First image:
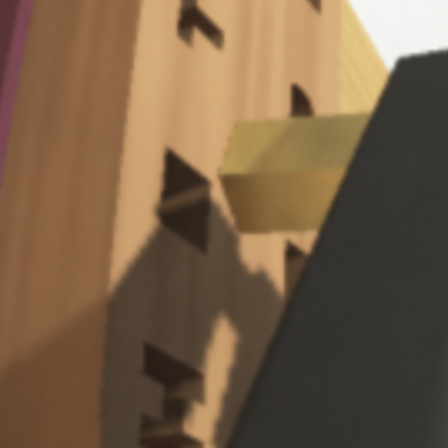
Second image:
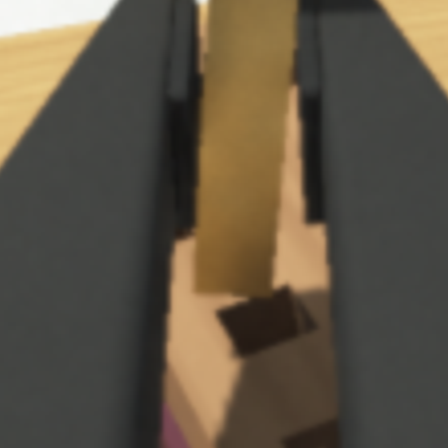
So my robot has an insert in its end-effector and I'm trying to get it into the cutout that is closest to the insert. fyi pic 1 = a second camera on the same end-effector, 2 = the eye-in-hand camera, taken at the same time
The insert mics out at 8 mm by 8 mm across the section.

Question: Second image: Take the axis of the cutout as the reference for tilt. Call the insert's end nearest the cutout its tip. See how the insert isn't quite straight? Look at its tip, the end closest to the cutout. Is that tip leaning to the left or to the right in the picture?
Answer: Left

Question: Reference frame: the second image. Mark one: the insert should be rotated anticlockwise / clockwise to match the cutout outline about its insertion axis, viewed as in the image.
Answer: anticlockwise

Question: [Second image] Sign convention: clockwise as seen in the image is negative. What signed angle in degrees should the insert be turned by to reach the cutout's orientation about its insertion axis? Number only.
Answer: 20

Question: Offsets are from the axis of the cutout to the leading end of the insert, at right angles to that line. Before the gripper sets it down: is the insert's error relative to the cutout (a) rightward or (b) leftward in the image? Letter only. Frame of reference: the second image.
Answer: b

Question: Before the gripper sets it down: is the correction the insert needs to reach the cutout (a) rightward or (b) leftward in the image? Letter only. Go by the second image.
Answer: a

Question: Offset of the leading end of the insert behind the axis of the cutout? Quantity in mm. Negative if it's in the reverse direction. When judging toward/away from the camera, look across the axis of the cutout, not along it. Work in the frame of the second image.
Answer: -0.7
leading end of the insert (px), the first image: (235, 177)
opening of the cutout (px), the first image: (186, 200)
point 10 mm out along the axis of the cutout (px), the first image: (267, 180)
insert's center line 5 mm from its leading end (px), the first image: (282, 175)
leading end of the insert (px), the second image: (232, 274)
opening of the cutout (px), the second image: (265, 320)
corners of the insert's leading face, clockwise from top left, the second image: (194, 248), (270, 252), (272, 300), (192, 296)
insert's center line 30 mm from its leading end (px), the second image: (250, 16)
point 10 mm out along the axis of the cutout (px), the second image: (248, 247)
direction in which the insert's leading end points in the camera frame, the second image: [-0.07, 0.91, 0.42]
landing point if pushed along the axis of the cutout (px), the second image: (245, 329)
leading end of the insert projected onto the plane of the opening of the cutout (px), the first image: (173, 193)

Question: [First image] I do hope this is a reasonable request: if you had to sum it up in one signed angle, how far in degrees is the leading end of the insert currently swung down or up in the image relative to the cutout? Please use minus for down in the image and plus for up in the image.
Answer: +10°
